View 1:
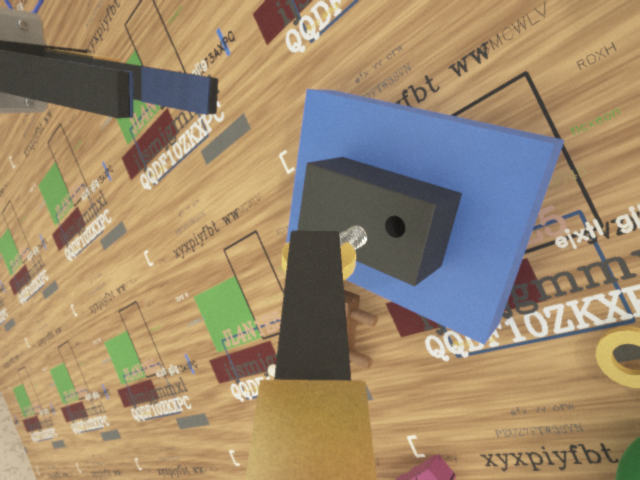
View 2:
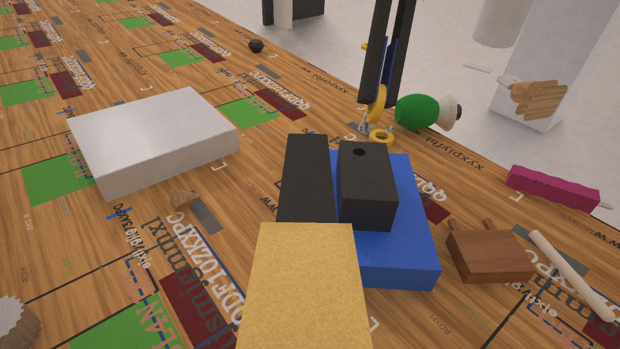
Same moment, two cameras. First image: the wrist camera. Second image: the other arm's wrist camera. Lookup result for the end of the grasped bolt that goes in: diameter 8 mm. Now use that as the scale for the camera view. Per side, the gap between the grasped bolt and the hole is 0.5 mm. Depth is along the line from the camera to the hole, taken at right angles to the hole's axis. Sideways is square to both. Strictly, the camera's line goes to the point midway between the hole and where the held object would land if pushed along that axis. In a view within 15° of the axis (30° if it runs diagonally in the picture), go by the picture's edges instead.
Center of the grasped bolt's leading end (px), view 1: (358, 235)
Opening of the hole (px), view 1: (395, 226)
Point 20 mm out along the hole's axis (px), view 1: (369, 238)
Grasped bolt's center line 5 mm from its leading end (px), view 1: (350, 240)
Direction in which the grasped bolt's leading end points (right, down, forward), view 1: [0.68, -0.35, 0.64]
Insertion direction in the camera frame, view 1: [0.59, -0.22, 0.78]
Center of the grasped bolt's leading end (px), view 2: (363, 130)
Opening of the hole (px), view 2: (359, 151)
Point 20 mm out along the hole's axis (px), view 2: (363, 127)
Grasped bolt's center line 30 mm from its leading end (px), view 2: (380, 92)
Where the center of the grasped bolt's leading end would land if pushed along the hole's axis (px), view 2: (359, 155)
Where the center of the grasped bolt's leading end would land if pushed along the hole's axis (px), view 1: (386, 223)

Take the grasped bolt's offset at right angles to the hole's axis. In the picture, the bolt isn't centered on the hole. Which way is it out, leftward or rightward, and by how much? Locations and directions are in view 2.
Rightward, 0.6 mm

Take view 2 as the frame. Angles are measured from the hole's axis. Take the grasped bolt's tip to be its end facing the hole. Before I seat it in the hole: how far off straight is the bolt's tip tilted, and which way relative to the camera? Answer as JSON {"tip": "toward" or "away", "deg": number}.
{"tip": "away", "deg": 4}

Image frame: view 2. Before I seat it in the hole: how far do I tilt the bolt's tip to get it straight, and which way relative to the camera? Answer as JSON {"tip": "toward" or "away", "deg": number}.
{"tip": "toward", "deg": 4}

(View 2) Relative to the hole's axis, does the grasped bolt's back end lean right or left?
Right

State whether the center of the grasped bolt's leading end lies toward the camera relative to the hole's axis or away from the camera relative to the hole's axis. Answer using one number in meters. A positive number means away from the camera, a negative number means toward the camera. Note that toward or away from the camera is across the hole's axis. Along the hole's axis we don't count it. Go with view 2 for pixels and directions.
-0.0040

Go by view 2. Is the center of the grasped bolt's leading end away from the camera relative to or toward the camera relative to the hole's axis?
Toward

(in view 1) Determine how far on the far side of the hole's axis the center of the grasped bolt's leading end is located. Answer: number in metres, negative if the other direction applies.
0.0031

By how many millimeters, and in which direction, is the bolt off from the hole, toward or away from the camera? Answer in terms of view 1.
3.1 mm away from the camera

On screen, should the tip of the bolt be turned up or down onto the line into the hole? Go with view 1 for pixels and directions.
down

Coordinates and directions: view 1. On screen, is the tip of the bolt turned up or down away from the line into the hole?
up
